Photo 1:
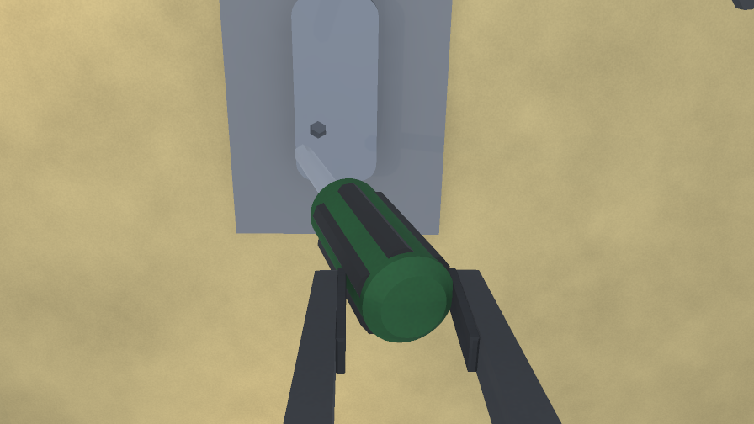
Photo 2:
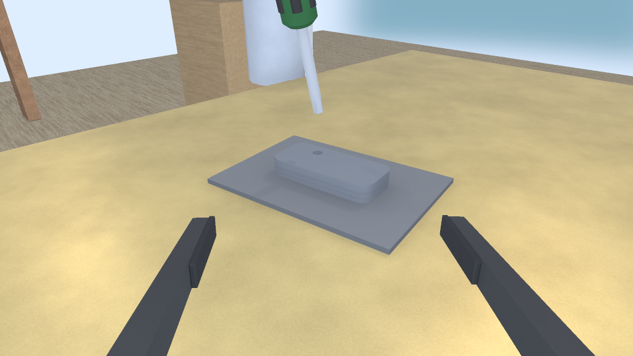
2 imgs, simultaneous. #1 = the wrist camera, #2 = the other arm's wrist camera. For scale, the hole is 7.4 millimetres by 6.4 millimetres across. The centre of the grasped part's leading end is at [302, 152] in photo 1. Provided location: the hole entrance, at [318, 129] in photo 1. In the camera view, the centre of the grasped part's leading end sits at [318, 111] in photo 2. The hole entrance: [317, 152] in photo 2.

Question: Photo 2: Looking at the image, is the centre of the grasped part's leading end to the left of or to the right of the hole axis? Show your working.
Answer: Leading end at [318, 111], hole at [317, 152]
Gap along the axis ≈ 27.6 mm
Pushed straight in, it lands at [318, 150]
Its miss has a component of 1.0 px to the right
Scale that way ≈ 1.47 px/mm
Offset = 1.0 / 1.47 = 0.7 mm
Answer: Right
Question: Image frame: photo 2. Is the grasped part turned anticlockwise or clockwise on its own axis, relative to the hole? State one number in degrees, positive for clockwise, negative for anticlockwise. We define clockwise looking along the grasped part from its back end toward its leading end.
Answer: 0
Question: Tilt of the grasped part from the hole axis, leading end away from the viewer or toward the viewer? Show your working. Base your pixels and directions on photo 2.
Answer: If it were straight, the grasped part would be seen about 71° from end-on
It's seen about 58° from end-on
Its back end leans 71 - 58 = 13° toward the viewer, so its leading end points away from the viewer
Answer: Away
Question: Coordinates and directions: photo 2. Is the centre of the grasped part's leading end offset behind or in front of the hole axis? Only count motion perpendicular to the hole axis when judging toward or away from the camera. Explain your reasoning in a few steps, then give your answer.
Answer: Photo 2: leading end at [318, 111], hole at [317, 152]
Photo 1: leading end at [302, 152], hole at [318, 129]
Let g be the gap along the axis, d the offset away from photo 2's camera, and s the offset to the right in photo 2
s ≈ 0.7 mm
In photo 2 it looks 26.9 mm out along the axis: 0.91 g + 0.41 d = 26.9
In photo 1 it looks 9.7 mm out along the axis: 0.25 g + 0.76 d - 0.6 s = 9.7
Solving: g = 27.7 mm, d = 4.2 mm
Answer: Behind
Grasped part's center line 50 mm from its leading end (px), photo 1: [335, 198]
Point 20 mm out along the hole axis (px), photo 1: [314, 142]
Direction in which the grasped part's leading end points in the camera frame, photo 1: [-0.30, -0.36, 0.88]
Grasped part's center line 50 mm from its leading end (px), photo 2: [303, 38]
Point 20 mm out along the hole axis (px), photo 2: [317, 124]
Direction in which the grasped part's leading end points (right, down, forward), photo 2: [0.17, 0.74, 0.65]
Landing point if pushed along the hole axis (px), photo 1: [308, 134]
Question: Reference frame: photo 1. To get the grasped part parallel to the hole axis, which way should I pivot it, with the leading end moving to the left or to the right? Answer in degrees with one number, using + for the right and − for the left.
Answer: +16
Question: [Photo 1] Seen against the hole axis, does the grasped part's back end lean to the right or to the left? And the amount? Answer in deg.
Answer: Right, 16°
